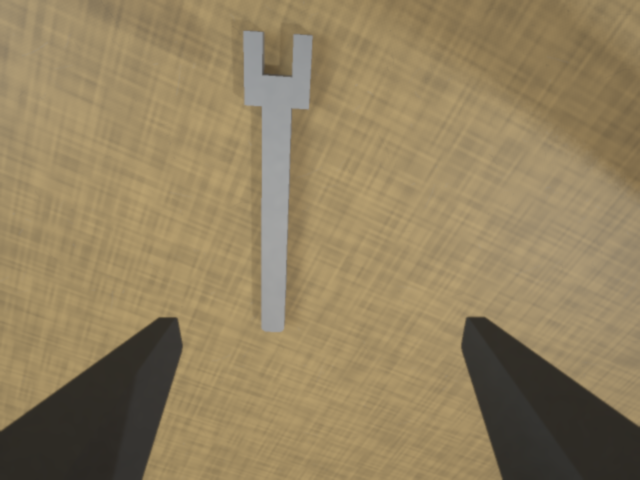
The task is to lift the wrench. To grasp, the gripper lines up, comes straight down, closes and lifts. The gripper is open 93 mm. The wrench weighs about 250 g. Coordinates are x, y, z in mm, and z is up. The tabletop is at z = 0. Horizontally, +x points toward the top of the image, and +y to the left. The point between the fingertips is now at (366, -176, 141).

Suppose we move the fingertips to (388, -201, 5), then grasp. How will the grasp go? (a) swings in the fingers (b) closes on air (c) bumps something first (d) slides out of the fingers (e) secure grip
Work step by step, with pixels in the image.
Open fingertips: (284, 152) and (444, 151)
Their height above the table: 5 mm
Way in: a finger hits the wrench at (284, 163).
Answer: c

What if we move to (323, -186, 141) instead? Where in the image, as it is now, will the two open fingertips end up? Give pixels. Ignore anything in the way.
(224, 422) and (473, 422)

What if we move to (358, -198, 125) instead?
(257, 322) and (509, 321)

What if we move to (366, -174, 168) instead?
(146, 394) and (485, 394)

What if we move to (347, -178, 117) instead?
(210, 329) and (444, 329)

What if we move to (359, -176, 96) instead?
(212, 276) and (430, 276)

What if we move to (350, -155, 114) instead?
(154, 319) and (386, 319)

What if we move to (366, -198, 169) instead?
(232, 396) and (576, 396)

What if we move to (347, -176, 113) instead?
(206, 324) and (436, 324)
